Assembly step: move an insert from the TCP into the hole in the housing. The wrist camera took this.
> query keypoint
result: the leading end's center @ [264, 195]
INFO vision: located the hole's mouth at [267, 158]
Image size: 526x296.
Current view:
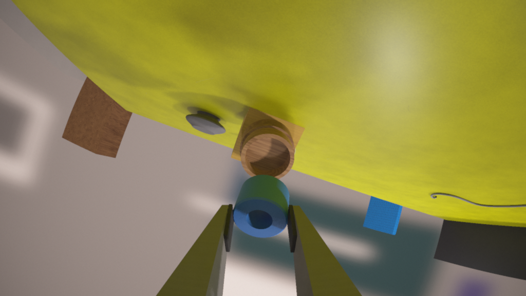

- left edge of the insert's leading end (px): [240, 194]
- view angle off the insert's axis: 38°
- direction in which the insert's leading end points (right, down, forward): [0.13, -0.42, 0.90]
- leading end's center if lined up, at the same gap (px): [268, 180]
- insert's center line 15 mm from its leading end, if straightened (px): [264, 209]
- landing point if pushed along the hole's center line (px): [264, 172]
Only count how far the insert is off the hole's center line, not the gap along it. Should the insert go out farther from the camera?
No
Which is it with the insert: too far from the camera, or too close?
Too far from the camera, 13 mm.
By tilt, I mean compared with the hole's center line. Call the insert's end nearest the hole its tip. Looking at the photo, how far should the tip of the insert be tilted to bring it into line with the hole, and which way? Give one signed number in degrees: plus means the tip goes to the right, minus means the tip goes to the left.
-8°
